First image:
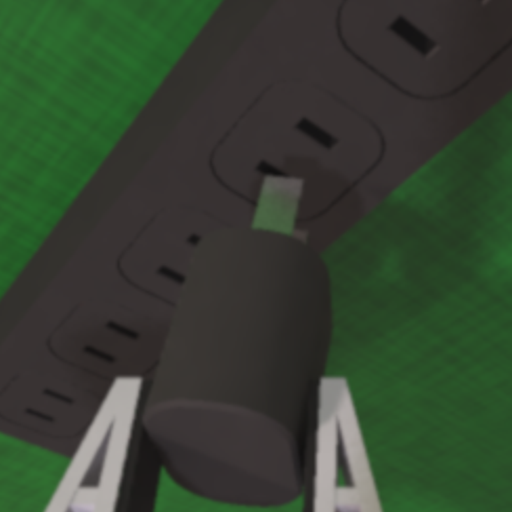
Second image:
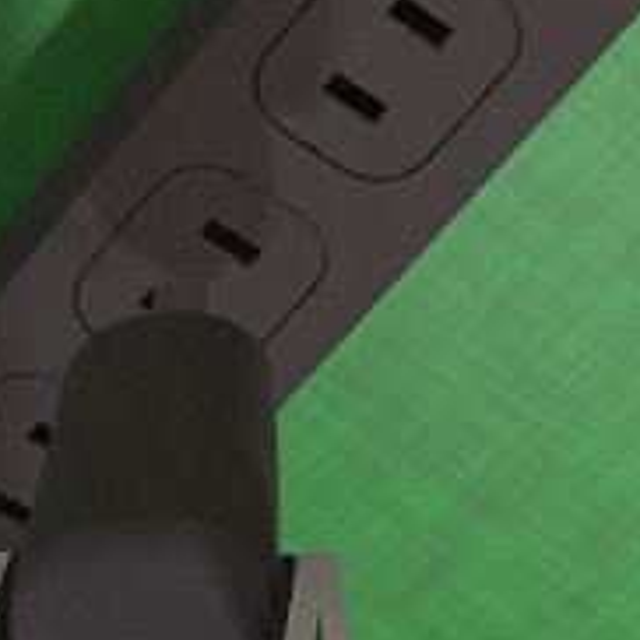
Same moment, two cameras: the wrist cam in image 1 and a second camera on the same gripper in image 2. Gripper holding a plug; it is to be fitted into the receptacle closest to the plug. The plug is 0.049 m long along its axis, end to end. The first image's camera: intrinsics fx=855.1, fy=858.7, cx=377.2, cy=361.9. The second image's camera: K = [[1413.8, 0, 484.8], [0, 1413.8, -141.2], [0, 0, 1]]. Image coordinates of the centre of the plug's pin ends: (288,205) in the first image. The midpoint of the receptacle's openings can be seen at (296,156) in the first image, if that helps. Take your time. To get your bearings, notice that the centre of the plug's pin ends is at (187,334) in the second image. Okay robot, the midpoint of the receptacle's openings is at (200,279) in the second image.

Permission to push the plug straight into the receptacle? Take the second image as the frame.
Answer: Not yet. Tilt the plug's back end 3.6 deg left and 4.2 deg to the far side, pivoting on its leading end. Roll it 39.0 deg clockwise, as seen from its back end. Shift the plug 0.9 mm to the far side. Then guide it straight in.
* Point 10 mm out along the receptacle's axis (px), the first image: (290,195)
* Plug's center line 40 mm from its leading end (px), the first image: (239,407)
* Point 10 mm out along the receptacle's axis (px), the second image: (188,331)
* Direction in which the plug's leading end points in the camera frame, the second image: [-0.13, -0.28, 0.95]
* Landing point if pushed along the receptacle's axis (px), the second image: (201,273)
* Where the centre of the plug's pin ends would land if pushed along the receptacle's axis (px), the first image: (295,160)
